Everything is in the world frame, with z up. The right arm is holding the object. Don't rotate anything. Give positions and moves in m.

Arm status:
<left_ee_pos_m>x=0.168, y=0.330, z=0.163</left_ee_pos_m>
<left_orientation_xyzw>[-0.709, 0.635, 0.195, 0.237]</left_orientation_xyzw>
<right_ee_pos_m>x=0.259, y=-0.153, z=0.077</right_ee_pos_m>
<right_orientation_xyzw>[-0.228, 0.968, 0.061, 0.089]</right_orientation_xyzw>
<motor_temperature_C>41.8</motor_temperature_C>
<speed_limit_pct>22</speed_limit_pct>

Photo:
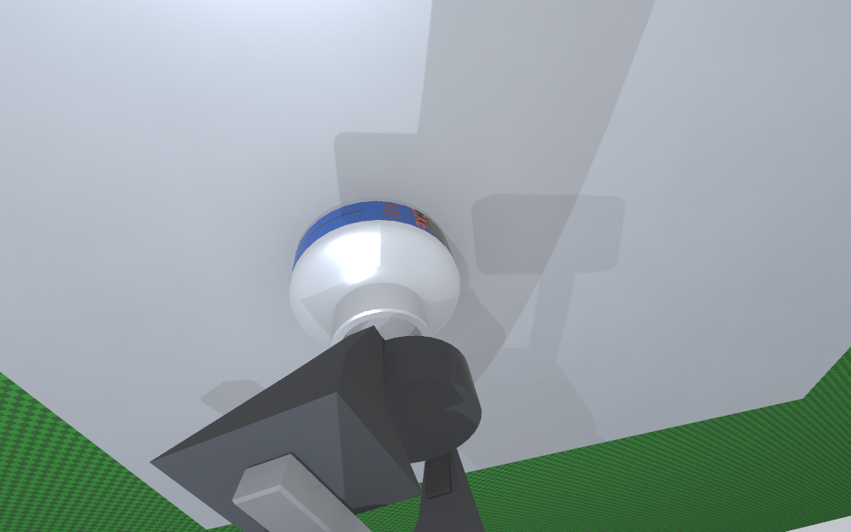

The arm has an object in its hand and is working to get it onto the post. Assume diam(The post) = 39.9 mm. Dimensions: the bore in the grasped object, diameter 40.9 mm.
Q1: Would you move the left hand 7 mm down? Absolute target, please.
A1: x=0.168, y=0.330, z=0.156

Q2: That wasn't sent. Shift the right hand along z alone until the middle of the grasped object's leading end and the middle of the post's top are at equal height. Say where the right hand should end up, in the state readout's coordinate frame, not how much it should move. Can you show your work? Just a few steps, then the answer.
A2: Now at x=0.259, y=-0.153, z=0.077
Move by x=0.000, y=0.000, z=-0.020
x: 0.259 + 0.000 = 0.259
y: -0.153 + 0.000 = -0.153
z: 0.077 - 0.020 = 0.057
Final answer: x=0.259, y=-0.153, z=0.057

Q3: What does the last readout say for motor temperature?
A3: 41.8 C
